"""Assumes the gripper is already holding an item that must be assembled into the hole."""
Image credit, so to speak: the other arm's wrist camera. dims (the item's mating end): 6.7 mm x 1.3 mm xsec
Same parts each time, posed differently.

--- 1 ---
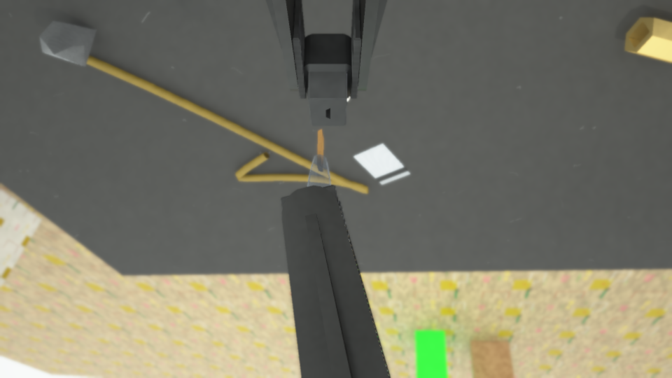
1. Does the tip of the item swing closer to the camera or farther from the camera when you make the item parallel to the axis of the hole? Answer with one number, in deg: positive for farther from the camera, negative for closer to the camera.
-0.8
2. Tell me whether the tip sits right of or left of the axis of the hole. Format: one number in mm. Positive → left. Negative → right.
2.2
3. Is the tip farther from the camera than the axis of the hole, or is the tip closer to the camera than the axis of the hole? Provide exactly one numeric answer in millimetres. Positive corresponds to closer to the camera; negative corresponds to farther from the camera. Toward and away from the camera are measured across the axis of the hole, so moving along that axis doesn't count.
-0.1

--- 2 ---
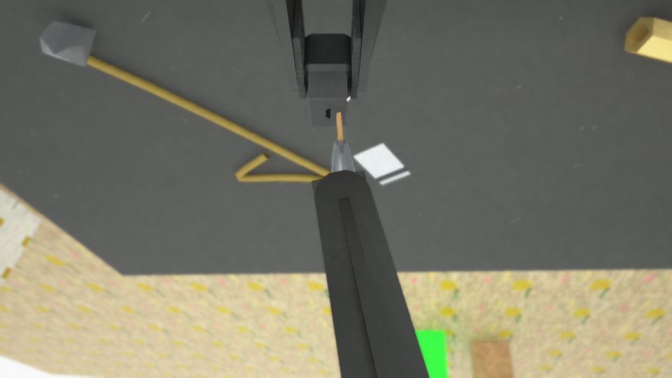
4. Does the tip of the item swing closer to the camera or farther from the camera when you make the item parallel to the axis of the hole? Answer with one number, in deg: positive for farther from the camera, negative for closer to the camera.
13.2
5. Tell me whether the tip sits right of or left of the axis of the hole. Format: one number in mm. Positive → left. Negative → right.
-3.3
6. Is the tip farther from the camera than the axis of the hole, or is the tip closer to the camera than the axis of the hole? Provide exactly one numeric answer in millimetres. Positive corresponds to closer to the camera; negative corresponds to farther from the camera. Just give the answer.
3.4

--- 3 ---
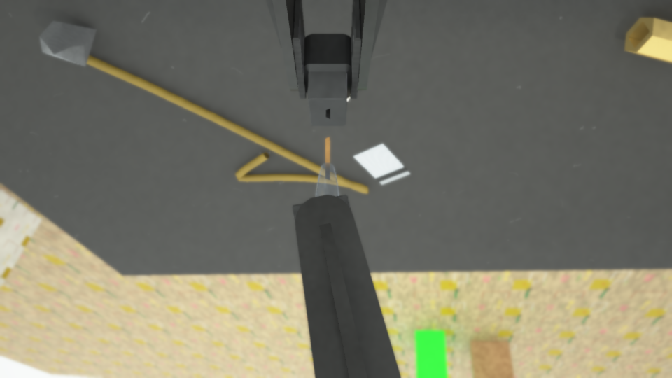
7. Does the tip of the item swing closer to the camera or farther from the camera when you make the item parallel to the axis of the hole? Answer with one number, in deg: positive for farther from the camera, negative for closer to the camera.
0.0
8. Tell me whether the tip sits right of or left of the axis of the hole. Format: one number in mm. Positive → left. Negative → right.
0.0
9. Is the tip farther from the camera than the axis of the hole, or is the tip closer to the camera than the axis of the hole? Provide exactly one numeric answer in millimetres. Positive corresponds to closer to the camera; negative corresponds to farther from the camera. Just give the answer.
0.0

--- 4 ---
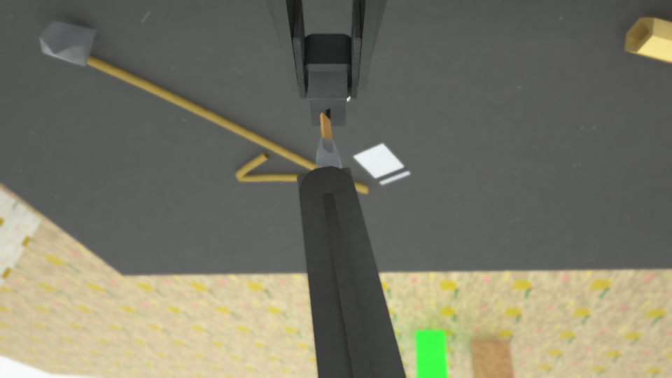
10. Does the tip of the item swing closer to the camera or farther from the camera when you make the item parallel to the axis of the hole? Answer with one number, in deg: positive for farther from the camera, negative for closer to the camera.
0.7
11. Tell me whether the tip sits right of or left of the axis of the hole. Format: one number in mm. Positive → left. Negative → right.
1.1
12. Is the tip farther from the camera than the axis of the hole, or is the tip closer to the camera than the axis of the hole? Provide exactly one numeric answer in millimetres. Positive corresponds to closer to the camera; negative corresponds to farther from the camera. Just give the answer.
-1.4

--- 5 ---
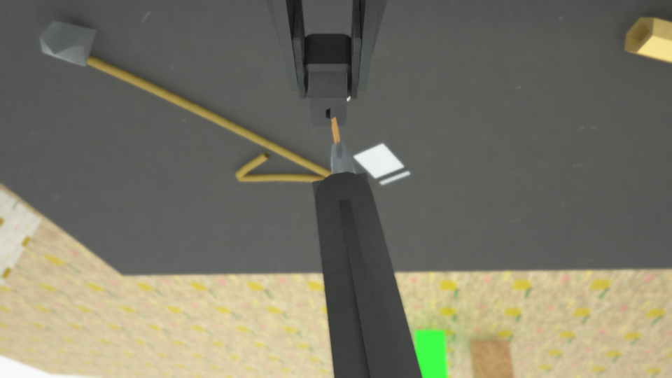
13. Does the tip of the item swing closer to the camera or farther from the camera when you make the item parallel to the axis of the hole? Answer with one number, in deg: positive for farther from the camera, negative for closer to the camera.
-0.8
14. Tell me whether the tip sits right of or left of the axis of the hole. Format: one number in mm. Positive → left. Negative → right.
-1.8
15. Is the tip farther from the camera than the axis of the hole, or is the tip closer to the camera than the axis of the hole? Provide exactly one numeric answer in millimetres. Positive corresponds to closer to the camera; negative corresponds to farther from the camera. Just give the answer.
-0.1

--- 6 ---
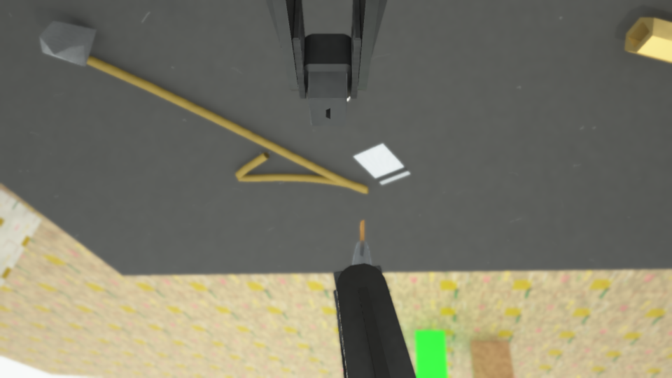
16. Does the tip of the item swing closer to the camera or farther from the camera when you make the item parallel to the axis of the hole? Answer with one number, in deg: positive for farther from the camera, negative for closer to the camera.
-16.3
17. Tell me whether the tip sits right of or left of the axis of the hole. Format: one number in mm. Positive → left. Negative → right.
-11.4
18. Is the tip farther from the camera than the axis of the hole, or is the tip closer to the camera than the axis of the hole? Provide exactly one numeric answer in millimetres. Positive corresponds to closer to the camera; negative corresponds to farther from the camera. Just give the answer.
-33.0

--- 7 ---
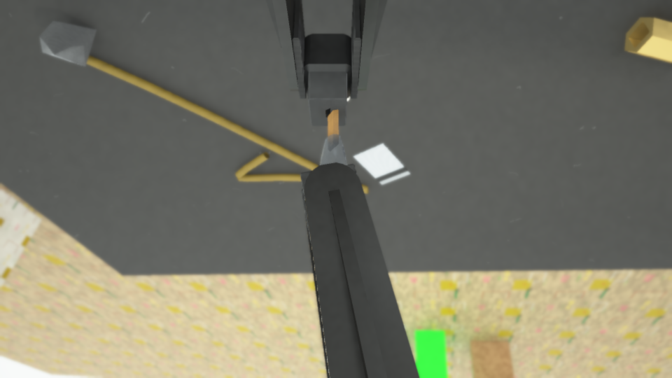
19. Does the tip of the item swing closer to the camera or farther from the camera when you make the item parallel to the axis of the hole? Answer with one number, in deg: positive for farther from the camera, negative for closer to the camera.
0.4
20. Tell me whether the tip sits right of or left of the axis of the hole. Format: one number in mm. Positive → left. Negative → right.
-1.4
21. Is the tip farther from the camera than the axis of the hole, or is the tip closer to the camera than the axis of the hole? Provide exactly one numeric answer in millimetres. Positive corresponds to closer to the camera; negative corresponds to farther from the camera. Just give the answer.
0.7

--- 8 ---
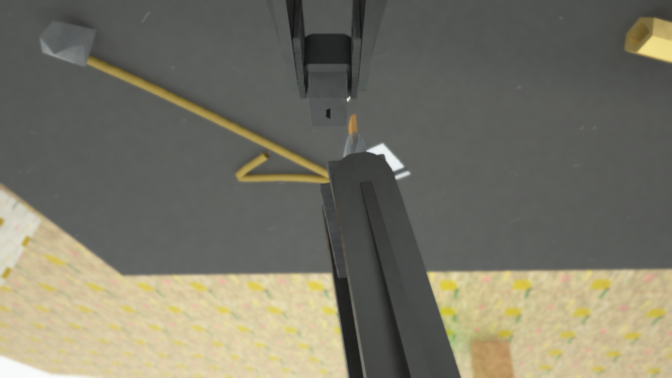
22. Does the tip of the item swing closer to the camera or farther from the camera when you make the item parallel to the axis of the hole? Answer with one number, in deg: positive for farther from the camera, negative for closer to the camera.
-21.1
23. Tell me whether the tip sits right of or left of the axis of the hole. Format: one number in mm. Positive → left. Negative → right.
-7.5
